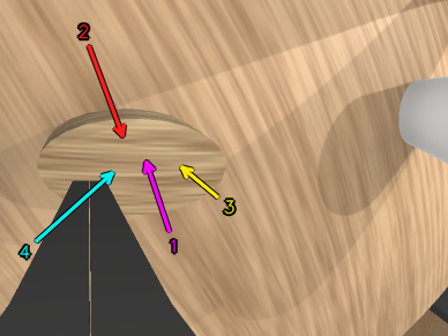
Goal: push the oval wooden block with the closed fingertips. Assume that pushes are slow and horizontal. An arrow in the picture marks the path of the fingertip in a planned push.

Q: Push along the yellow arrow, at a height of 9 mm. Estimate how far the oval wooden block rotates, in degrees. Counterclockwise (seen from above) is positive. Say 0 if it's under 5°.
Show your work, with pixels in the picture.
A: The push goes from (217, 196) to (182, 167).
In the picture, it goes mostly left.
The center of mass is at (131, 159). Projected to the push's height, it's at (129, 155).
The push's line passes above the center of mass.
Pushing left, above the center of mass, turns it counterclockwise.
Answer: 7
